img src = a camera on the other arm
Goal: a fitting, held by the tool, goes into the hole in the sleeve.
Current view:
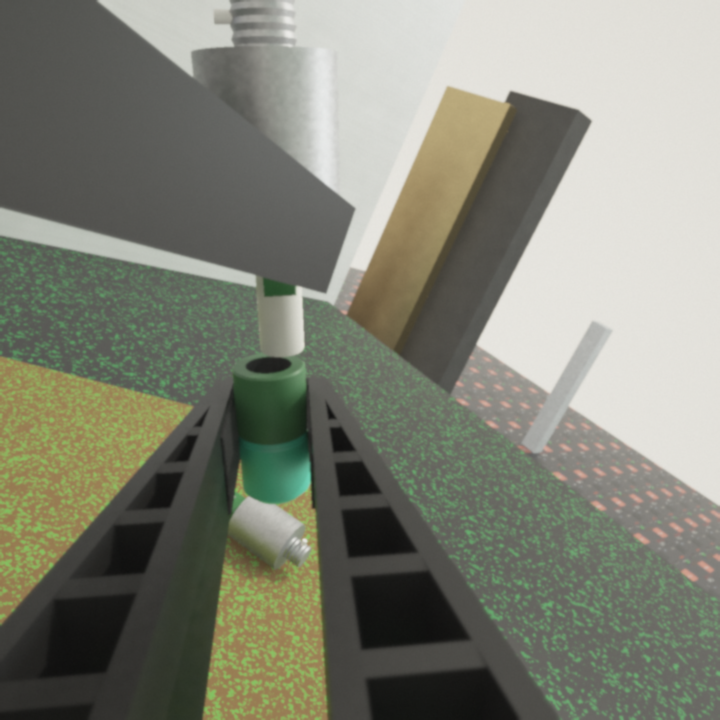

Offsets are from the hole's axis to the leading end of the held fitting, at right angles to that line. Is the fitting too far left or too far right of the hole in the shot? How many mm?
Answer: Right, 3.0 mm

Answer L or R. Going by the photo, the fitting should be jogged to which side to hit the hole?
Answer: L

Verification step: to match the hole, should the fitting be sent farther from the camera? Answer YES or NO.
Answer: NO

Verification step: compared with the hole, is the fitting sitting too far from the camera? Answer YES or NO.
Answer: YES

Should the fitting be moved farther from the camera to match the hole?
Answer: No
